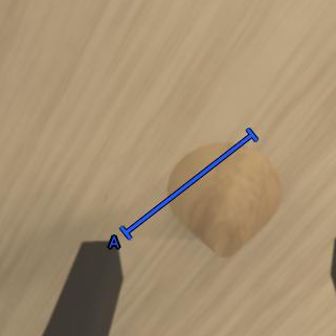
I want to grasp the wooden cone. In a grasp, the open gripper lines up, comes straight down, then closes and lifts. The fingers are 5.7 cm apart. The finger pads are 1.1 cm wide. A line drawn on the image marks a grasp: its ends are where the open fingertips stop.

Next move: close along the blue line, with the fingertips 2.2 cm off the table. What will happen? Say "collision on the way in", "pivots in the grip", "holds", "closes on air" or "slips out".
closes on air
